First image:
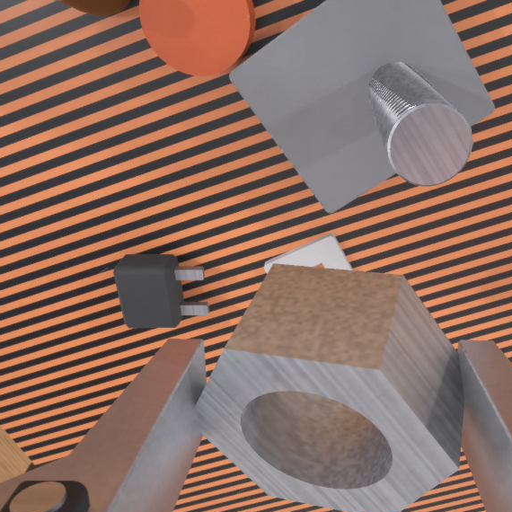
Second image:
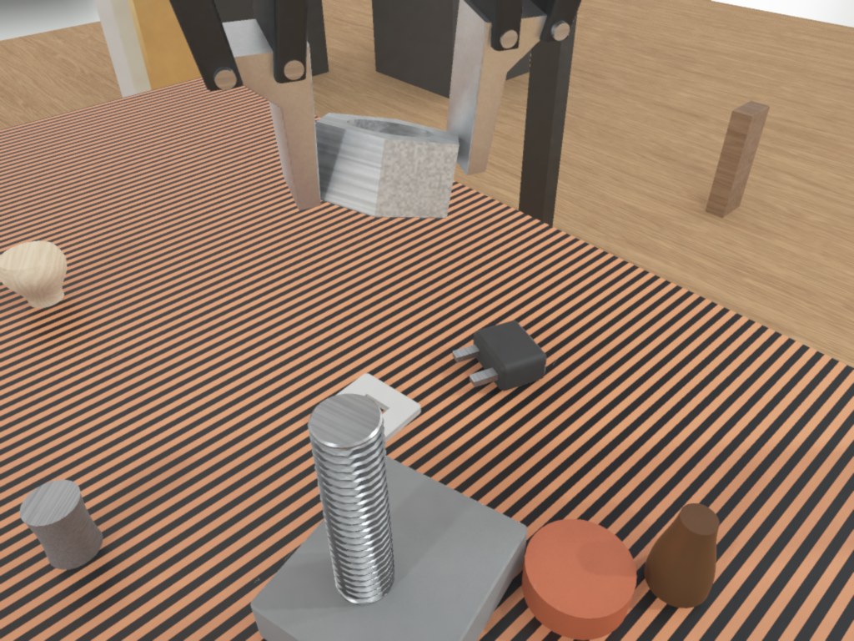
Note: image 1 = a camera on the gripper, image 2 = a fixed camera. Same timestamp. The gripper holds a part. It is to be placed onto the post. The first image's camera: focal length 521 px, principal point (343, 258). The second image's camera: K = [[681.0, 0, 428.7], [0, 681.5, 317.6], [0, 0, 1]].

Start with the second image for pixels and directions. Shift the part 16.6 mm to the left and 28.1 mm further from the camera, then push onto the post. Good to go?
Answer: No. That move goes the wrong way. Tilt the part's rear end 11° to the left and 14° nearer to the camera, pivoting on its leading end. Shift the part 16.6 mm to the left and 28.1 mm nearer to the camera. Then guide it straight on.
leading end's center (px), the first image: (345, 349)
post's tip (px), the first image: (430, 146)
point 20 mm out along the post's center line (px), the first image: (443, 169)
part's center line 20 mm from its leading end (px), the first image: (315, 441)
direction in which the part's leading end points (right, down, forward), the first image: [0.24, -0.59, 0.77]
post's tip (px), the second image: (345, 418)
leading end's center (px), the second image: (381, 199)
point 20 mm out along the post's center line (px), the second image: (339, 370)
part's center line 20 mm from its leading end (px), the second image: (390, 129)
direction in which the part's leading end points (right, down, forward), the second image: [-0.15, 0.91, 0.38]
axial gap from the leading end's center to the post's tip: 60.2 mm
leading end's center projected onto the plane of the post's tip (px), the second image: (390, 354)
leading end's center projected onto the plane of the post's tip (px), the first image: (341, 222)

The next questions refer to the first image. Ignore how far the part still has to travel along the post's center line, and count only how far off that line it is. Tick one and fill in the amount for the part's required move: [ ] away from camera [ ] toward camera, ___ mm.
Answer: Toward camera, 14.8 mm

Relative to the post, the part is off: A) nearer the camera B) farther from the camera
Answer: B
